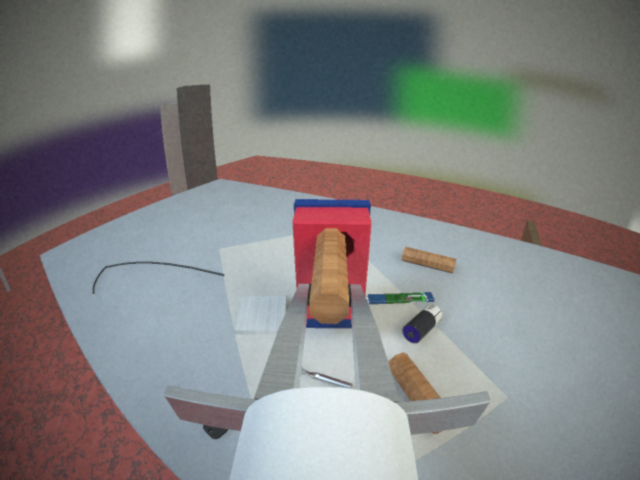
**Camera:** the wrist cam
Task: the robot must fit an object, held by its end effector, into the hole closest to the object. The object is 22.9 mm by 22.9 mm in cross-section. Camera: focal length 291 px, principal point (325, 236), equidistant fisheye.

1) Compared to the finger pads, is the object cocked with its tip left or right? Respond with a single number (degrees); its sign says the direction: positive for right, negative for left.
0
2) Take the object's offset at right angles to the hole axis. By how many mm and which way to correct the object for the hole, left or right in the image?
6.9 mm right
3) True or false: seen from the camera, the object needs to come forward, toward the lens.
False
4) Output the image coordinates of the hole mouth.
(339, 245)
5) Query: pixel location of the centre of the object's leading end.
(330, 241)
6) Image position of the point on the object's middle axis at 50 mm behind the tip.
(330, 273)
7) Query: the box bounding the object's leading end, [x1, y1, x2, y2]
[317, 228, 344, 252]
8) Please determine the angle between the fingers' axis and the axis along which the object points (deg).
1 degree
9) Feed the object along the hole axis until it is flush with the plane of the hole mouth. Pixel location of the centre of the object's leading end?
(330, 240)
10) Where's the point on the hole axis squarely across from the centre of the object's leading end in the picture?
(339, 246)
